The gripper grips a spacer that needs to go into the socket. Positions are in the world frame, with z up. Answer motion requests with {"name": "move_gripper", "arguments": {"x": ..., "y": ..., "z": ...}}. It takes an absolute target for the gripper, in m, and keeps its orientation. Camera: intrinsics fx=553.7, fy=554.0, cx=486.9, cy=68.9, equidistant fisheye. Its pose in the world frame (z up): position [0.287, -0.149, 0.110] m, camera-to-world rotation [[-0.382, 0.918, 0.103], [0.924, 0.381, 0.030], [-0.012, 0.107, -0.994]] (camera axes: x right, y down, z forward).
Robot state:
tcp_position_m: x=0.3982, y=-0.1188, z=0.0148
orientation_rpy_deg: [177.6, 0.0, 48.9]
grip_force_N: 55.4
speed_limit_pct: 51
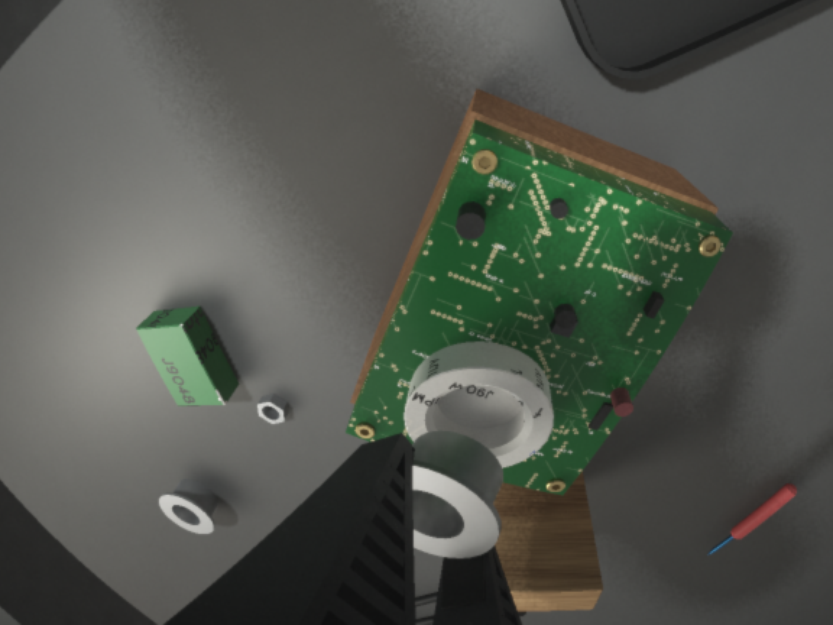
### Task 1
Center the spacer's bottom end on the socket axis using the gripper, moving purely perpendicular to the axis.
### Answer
{"name": "move_gripper", "arguments": {"x": 0.3929, "y": -0.1149, "z": 0.0148}}

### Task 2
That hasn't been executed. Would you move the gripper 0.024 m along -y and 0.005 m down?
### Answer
{"name": "move_gripper", "arguments": {"x": 0.3982, "y": -0.1428, "z": 0.0098}}
